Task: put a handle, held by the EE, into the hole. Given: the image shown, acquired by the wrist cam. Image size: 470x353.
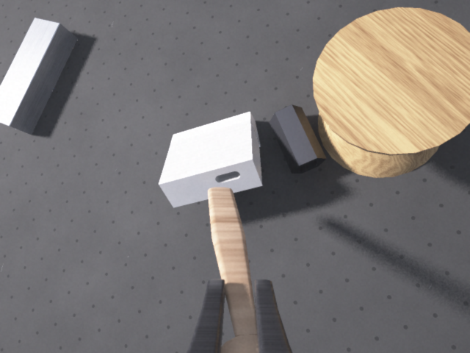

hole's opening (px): [227, 177]
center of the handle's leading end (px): [219, 189]
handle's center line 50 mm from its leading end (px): [227, 228]
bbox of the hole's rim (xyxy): [215, 171, 240, 182]
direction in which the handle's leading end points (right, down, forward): [-0.11, -0.34, 0.94]
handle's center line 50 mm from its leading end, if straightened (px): [215, 254]
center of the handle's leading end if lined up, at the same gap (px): [227, 187]
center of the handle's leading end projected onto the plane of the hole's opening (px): [220, 179]

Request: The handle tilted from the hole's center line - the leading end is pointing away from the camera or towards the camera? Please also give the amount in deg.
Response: away, 20 degrees

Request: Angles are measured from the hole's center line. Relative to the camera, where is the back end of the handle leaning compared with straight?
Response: Toward the camera

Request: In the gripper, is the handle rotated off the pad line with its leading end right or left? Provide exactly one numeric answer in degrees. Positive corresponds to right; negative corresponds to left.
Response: -7

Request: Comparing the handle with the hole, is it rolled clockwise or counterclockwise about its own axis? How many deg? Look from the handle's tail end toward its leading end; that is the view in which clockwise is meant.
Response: clockwise, 23 degrees

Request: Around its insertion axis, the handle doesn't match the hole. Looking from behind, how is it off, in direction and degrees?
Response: Clockwise by 23°

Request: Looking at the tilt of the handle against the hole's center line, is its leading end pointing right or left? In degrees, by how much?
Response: left, 6 degrees

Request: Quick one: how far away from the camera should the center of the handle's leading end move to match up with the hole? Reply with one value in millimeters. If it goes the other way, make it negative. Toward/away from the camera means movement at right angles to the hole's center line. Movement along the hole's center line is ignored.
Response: -2.1

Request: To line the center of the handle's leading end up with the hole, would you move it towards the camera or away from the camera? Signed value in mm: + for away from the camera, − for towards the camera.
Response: -2.1
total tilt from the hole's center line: 20 degrees
